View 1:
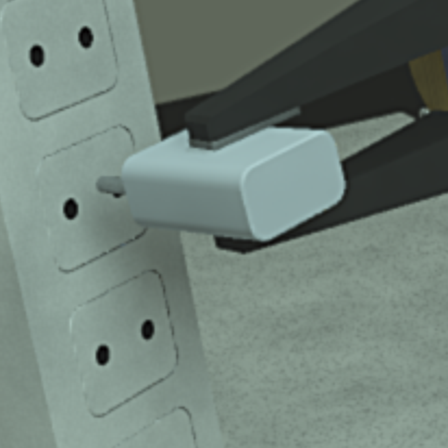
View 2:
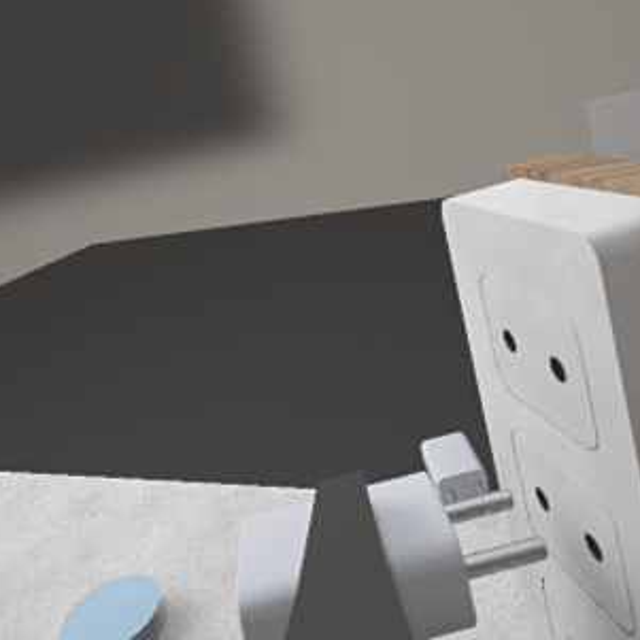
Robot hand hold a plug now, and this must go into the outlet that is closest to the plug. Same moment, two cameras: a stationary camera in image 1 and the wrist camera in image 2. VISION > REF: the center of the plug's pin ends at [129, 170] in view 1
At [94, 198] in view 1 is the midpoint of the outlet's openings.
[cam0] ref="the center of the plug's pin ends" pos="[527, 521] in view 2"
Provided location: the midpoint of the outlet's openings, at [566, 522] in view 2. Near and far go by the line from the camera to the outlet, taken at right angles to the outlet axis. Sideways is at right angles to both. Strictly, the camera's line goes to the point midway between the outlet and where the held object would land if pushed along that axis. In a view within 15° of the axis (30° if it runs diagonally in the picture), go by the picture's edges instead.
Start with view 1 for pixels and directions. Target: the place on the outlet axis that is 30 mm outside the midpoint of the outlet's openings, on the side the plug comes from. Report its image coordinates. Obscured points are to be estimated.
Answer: [183, 200]
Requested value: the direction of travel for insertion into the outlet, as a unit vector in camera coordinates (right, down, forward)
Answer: [-0.86, -0.05, 0.51]
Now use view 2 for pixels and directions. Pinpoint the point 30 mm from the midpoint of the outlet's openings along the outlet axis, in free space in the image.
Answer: [451, 572]
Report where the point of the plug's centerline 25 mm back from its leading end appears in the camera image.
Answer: [418, 549]
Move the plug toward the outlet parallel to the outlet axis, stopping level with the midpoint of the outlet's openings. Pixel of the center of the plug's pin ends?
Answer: [569, 502]
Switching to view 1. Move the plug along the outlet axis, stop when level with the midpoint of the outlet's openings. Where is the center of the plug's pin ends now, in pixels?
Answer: [97, 170]
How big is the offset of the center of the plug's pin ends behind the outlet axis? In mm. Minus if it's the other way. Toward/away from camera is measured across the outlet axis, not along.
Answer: 0.9
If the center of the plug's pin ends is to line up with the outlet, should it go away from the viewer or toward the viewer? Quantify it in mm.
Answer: 0.9 mm toward
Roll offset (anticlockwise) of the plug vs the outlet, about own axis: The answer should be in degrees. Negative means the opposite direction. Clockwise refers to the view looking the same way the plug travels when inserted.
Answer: 4
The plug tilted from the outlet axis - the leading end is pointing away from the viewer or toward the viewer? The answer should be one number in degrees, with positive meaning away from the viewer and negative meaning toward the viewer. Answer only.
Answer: 10
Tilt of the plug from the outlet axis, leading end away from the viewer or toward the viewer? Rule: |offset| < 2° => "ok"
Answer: Away
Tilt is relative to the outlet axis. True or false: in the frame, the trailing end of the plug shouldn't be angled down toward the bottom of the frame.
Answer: True
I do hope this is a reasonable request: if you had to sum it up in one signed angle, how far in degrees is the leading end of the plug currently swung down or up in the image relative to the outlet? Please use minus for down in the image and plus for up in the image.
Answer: +3°
